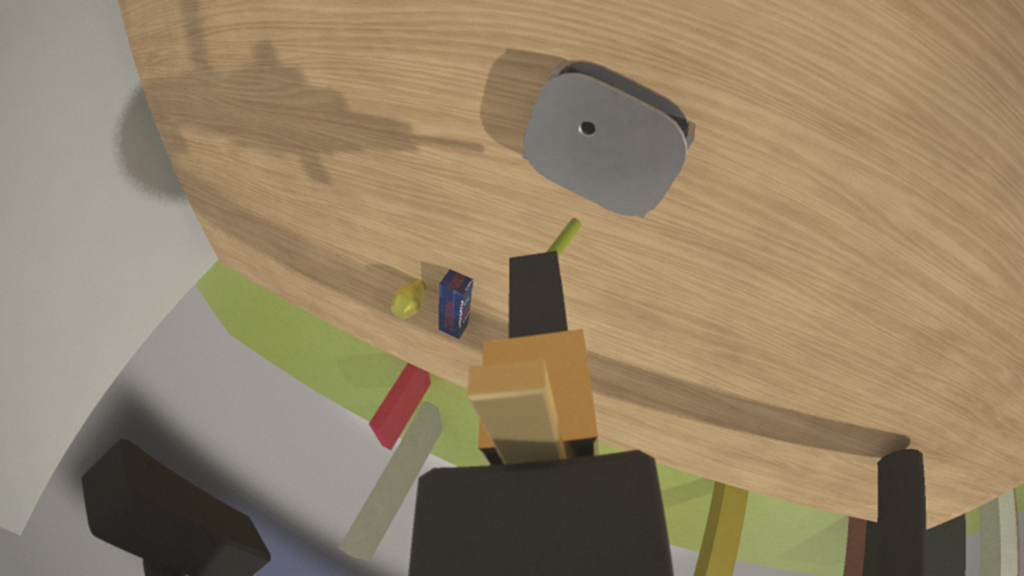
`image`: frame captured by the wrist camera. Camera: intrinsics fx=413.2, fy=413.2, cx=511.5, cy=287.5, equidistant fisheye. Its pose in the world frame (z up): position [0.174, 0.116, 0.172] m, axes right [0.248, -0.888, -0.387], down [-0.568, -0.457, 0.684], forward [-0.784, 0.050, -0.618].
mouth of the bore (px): (587, 128)
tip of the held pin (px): (575, 223)
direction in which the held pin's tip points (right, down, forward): [0.52, -0.67, 0.54]
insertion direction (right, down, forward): [0.39, -0.68, 0.62]
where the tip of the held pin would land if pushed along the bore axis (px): (588, 196)
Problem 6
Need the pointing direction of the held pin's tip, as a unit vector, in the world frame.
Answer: [0.09, -0.13, -0.99]
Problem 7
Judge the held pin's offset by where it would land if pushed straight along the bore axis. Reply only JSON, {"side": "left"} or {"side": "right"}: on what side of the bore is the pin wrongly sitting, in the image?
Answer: {"side": "right"}
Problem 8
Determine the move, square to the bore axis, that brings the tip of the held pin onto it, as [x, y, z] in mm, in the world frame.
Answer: [30.2, 12.8, 0.0]
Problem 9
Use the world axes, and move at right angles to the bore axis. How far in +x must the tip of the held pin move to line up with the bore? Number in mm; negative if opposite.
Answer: 30.2
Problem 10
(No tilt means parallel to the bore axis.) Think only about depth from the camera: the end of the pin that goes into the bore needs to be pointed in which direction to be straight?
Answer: Away from the camera
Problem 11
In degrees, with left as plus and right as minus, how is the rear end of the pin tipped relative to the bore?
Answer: +7°
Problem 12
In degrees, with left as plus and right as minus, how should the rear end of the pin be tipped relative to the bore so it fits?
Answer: -7°
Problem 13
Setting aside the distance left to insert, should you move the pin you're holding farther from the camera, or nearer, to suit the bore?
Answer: Nearer
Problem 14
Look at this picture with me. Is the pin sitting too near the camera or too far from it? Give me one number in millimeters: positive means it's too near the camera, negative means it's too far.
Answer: -29.7 mm
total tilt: 9 deg
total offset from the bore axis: 32.8 mm
